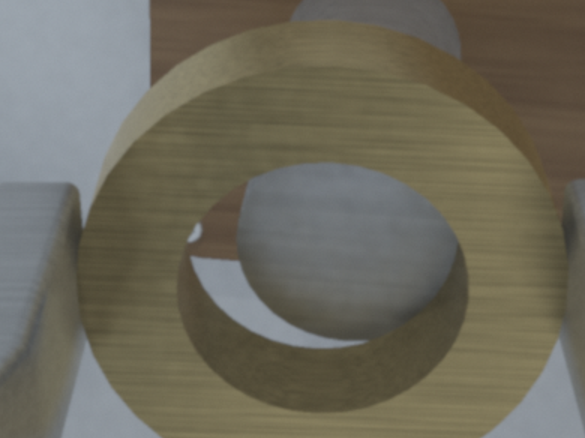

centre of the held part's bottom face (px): [322, 234]
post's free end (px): [349, 246]
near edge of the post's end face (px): [363, 146]
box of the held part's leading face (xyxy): [94, 19, 550, 419]
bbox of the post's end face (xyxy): [237, 145, 464, 341]
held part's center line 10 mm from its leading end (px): [323, 284]
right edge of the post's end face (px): [462, 261]
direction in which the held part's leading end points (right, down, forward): [-0.02, -0.46, 0.89]
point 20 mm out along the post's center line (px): [337, 357]
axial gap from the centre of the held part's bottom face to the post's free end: 2.0 mm
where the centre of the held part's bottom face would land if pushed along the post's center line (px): [324, 224]
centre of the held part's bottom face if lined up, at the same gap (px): [348, 256]
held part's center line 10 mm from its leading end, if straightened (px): [315, 286]
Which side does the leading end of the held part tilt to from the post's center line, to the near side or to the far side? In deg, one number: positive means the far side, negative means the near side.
2
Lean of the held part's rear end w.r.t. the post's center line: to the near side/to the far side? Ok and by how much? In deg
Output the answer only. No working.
near side, 2°
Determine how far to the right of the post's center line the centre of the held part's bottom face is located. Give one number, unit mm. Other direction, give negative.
-2.9
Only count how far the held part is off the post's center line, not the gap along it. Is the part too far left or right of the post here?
left
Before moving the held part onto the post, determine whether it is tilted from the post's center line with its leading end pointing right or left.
left
